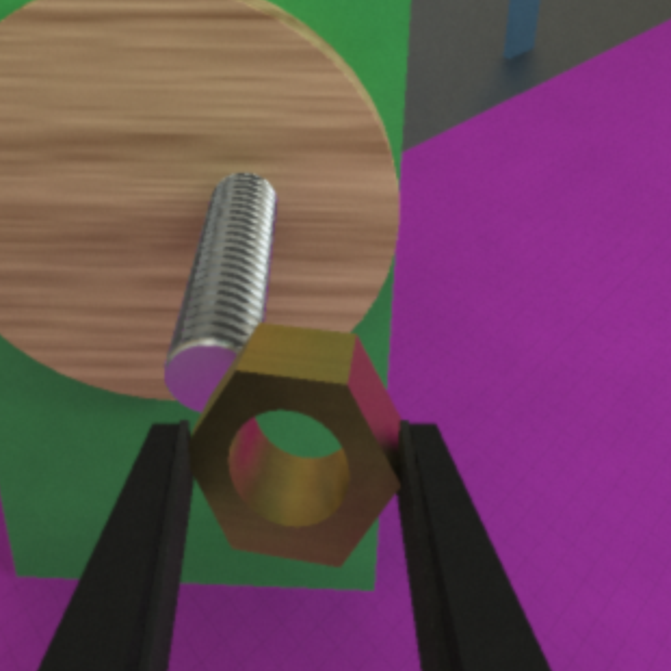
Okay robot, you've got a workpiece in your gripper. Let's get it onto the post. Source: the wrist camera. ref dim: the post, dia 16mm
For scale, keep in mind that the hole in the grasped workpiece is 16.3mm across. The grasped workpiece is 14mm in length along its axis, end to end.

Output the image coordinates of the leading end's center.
x=304, y=407

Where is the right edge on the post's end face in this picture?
x=253, y=384

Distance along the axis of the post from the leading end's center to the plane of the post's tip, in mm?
7 mm

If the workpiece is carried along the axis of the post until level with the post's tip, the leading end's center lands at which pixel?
x=305, y=370

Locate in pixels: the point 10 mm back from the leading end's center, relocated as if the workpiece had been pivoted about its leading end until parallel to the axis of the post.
x=303, y=467

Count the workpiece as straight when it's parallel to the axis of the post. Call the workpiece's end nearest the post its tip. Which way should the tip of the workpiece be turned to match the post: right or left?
Left

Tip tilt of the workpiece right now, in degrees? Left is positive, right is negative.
-10°

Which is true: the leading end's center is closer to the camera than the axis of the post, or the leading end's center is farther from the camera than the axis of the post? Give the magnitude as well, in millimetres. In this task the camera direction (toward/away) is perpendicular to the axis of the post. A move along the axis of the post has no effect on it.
Closer, 4 mm

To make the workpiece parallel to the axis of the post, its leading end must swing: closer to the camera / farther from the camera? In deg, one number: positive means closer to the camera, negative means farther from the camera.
+14

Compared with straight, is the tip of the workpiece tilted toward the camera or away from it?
The tip is tilted 14° away from the camera.
